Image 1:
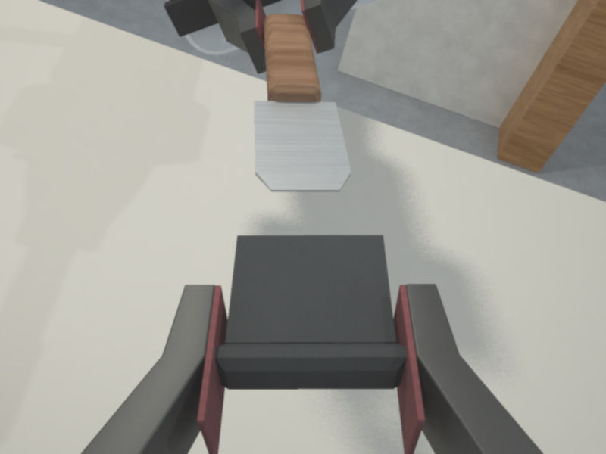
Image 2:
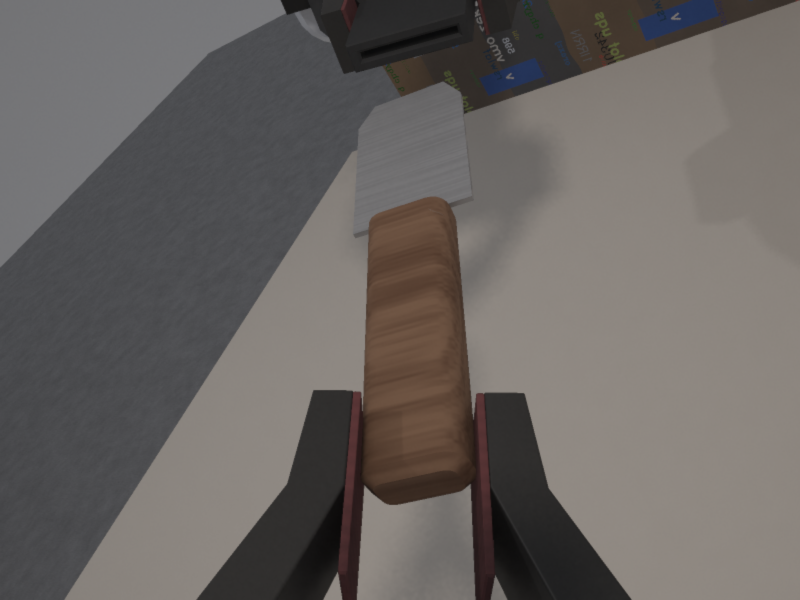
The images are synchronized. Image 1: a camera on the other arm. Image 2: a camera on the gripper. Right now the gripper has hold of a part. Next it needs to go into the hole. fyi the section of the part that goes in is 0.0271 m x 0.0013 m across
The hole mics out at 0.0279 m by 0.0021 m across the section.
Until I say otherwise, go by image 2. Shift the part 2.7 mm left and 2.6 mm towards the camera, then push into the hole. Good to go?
Not yet. Tilt the part's rear end 6 degrees left and 3 degrees towards the camera, pivoting on its tip. Twist it 4 degrees clockwise, as seen from its rear end. Then make that move, and guide it straight in.

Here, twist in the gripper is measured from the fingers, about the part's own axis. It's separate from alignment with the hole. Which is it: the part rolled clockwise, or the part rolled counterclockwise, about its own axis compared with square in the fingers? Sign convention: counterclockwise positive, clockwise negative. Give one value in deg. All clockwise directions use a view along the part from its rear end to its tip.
22
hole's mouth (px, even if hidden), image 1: (310, 245)
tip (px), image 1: (305, 190)
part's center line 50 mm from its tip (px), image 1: (294, 98)
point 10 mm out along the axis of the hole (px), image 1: (310, 215)
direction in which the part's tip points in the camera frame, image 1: [0.08, 0.67, -0.74]
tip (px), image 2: (409, 95)
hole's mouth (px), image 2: (408, 44)
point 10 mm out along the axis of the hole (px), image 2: (404, 60)
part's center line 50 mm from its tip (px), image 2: (412, 226)
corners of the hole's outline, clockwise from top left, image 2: (359, 53), (456, 26), (458, 34), (362, 60)
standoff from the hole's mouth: 22.8 mm
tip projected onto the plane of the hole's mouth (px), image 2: (416, 54)
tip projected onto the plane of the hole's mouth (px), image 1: (305, 255)

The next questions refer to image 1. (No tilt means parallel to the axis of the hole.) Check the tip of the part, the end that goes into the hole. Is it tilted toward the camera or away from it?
Toward the camera
